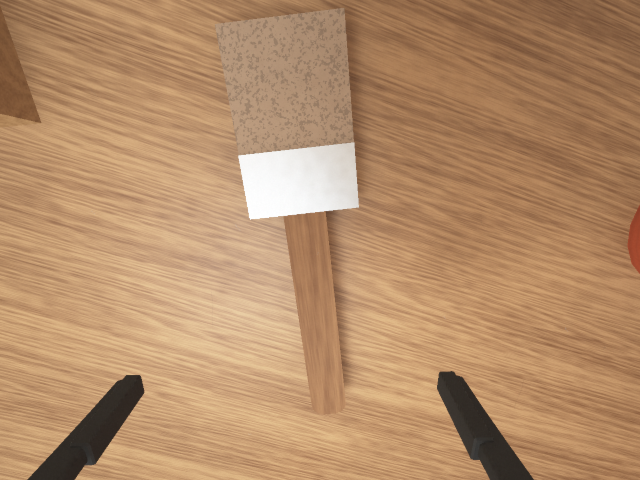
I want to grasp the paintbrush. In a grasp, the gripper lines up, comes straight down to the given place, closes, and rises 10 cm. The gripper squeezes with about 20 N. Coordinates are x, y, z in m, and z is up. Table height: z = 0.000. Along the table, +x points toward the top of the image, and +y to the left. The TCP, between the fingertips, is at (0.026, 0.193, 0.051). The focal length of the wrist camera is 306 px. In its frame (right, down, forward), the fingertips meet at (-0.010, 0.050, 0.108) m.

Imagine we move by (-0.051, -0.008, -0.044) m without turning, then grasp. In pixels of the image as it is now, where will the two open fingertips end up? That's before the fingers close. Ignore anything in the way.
(219, 398) and (410, 396)

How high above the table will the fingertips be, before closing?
0.007 m

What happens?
It's held firmly, and lifts cleanly.

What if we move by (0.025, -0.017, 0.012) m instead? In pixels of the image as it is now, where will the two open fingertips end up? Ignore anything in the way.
(165, 346) and (520, 342)

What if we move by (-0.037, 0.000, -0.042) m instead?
(199, 379) and (399, 377)

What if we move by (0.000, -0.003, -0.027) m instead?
(183, 336) and (420, 334)
